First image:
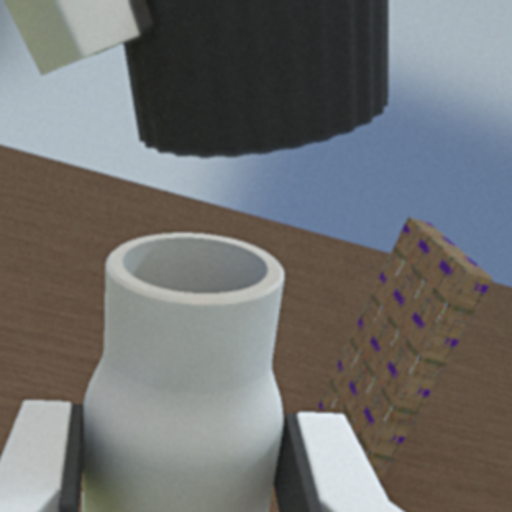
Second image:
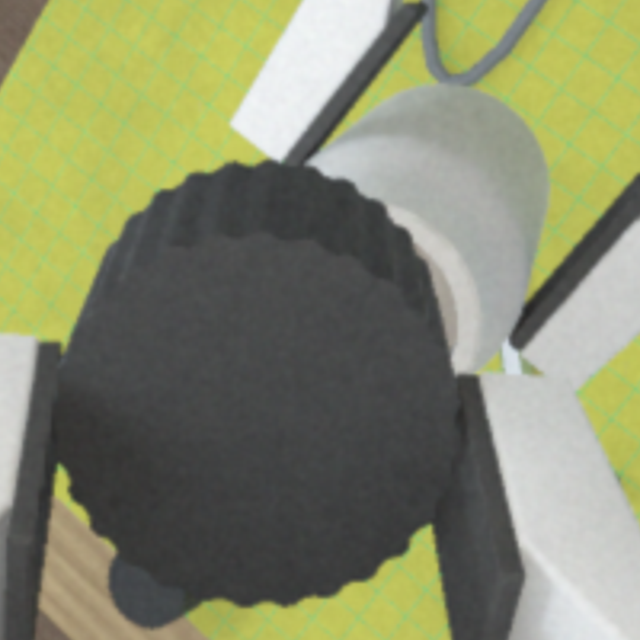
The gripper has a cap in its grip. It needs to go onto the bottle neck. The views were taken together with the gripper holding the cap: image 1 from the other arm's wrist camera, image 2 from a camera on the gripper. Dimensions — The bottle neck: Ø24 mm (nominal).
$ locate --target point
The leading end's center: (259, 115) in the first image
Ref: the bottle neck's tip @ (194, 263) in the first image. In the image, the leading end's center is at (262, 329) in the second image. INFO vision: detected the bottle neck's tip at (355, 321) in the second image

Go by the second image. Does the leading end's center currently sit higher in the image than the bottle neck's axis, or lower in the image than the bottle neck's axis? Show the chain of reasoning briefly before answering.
Leading end at (262, 329), bottle neck at (355, 321)
Gap along the axis ≈ 19.7 mm
Pushed straight on, it lands at (306, 277)
Its miss has a component of 40.4 px up in the image
Scale that way ≈ 10.02 px/mm
Offset = 40.4 / 10.02 = 4.0 mm
=> higher
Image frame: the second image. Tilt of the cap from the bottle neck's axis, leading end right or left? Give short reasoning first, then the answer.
Leading end at (262, 329)
20 mm back along its center line: (253, 425)
If it were straight, that would be at (203, 398)
The difference has a component of 49.4 px right
At about 13.36 px/mm, that's 49.4 / 13.36 = 3.7 mm
Its rear end leans asin(3.7 / 20) = 11° that way, so its leading end points left
=> left
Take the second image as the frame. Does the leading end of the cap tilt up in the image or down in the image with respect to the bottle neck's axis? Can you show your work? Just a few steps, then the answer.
Leading end at (262, 329)
20 mm back along its center line: (253, 425)
If it were straight, that would be at (203, 398)
The difference has a component of 24.6 px down in the image
At about 13.03 px/mm, that's 24.6 / 13.03 = 1.9 mm
Its rear end leans asin(1.9 / 20) = 5° that way, so its leading end points up in the image
=> up
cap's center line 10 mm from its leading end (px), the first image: (252, 27)
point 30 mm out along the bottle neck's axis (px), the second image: (293, 416)
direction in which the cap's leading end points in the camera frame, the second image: [0.09, -0.33, 0.94]
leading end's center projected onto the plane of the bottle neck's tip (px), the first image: (241, 266)
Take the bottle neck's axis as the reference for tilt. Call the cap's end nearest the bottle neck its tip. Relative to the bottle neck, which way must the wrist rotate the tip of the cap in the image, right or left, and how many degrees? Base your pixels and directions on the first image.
Left, 12 degrees
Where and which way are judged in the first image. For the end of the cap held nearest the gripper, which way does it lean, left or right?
left
